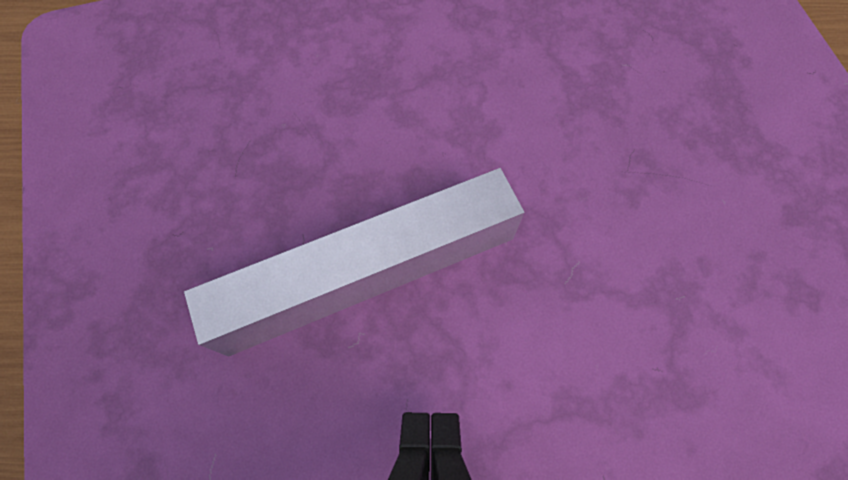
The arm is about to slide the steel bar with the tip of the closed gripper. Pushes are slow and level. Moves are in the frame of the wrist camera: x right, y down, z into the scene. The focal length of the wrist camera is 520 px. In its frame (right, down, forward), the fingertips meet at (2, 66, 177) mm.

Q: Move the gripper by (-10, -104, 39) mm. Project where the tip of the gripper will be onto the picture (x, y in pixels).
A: (404, 148)

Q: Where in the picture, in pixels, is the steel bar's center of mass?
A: (363, 263)

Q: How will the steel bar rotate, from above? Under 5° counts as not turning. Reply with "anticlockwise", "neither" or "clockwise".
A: anticlockwise

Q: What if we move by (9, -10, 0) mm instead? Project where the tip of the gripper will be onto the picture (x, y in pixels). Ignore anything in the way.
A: (458, 402)
